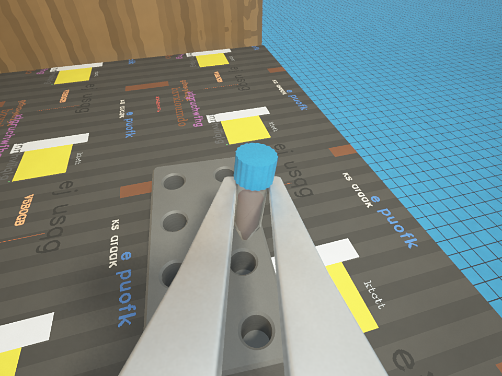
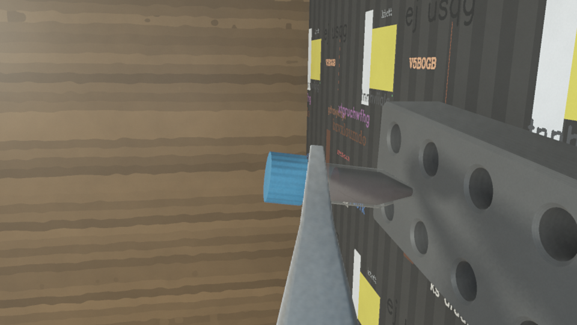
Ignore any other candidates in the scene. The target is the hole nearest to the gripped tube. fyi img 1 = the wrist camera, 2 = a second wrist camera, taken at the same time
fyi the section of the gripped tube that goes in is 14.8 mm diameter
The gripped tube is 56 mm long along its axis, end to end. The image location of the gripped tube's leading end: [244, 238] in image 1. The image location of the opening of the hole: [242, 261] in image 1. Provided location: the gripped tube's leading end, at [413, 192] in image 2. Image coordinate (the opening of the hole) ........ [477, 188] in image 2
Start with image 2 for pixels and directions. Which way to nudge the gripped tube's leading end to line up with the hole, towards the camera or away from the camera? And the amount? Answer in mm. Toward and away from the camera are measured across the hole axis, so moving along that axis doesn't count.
Away, 4.3 mm
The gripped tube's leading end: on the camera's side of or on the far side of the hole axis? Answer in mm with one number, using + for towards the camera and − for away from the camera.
+4.3
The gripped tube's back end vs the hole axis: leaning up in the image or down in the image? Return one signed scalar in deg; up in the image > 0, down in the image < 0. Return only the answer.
+8
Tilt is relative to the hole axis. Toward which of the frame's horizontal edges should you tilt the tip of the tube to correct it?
Toward the top edge
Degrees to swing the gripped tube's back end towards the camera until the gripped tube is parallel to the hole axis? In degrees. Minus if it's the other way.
+1
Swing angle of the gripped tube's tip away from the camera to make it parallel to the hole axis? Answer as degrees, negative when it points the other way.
+1
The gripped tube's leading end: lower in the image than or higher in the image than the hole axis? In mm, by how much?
Lower, 0.3 mm
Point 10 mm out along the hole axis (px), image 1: [242, 252]
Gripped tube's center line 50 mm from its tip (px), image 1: [255, 166]
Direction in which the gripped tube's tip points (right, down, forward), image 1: [-0.11, 0.76, 0.64]
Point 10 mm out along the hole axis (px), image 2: [454, 189]
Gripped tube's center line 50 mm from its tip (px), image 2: [284, 178]
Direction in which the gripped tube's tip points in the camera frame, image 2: [0.98, 0.11, 0.16]
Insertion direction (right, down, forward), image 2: [0.98, -0.03, 0.18]
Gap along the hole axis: 30.0 mm
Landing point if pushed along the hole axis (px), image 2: [484, 189]
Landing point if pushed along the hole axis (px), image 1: [245, 266]
